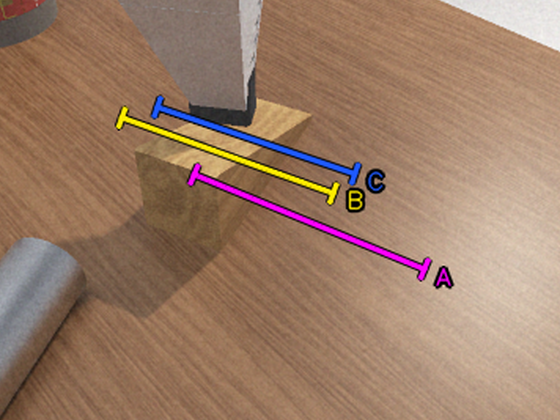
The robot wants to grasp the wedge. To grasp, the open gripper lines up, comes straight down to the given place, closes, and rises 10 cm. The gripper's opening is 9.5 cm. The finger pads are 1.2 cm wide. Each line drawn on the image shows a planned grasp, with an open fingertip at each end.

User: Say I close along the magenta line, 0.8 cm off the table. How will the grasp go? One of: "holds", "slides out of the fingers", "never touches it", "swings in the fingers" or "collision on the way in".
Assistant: collision on the way in
